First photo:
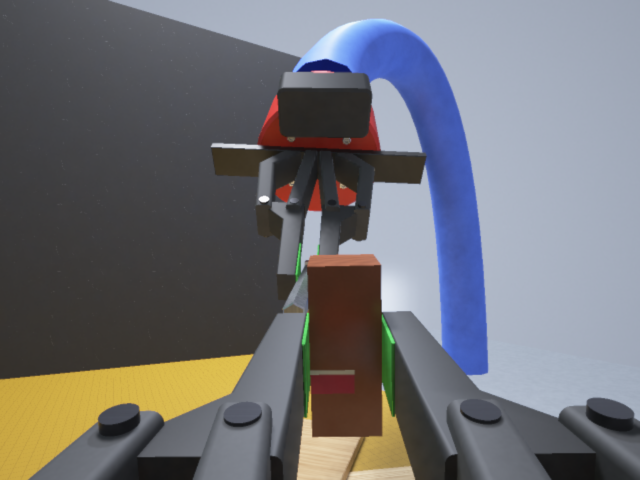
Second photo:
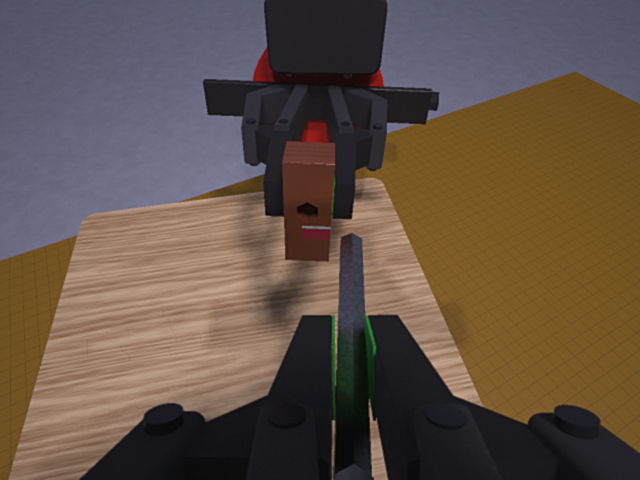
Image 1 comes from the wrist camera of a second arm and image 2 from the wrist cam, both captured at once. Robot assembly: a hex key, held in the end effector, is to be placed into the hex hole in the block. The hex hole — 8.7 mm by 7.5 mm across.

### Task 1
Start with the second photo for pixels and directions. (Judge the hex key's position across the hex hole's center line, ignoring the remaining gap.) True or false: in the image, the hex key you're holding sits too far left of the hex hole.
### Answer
False
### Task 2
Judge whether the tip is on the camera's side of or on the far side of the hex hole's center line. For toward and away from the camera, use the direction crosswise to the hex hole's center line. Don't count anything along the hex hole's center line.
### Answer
far side
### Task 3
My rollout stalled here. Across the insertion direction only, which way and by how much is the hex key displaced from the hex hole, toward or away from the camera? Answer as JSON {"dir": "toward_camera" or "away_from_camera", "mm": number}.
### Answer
{"dir": "away_from_camera", "mm": 2.2}
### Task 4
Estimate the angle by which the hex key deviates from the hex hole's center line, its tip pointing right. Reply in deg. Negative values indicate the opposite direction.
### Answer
+2
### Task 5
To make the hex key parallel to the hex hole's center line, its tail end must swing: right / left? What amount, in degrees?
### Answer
2° right
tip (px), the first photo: (293, 314)
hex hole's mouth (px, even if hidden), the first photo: (343, 323)
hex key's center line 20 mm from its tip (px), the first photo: (300, 297)
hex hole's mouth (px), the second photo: (307, 212)
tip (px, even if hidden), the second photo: (351, 241)
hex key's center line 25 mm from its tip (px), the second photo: (351, 298)
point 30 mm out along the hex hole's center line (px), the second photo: (301, 271)
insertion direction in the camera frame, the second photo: [0.02, -0.62, 0.78]
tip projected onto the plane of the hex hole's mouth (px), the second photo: (349, 218)
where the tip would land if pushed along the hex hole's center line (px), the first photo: (289, 329)
